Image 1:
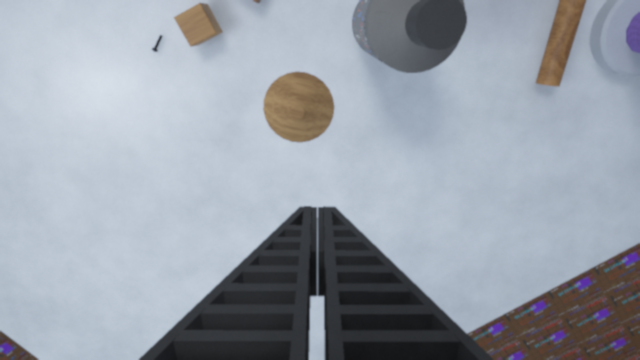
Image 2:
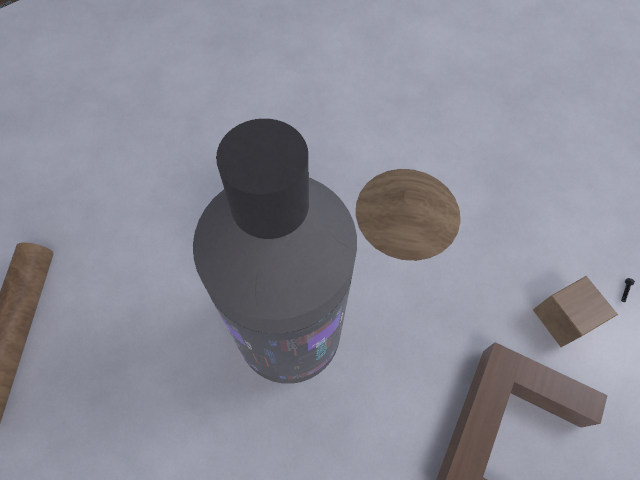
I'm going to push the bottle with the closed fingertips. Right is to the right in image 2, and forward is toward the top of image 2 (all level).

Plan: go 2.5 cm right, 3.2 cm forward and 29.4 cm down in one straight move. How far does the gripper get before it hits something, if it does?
About 28.4 cm
